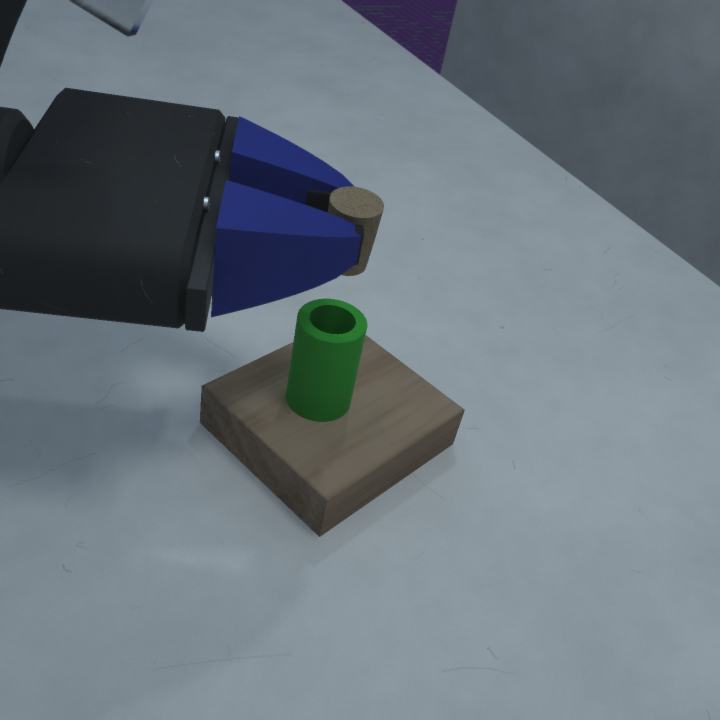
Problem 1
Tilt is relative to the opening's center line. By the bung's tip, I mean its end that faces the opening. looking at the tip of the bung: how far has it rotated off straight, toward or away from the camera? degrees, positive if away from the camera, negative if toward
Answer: +3°
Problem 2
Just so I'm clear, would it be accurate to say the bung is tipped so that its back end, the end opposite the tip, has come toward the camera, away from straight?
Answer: Yes
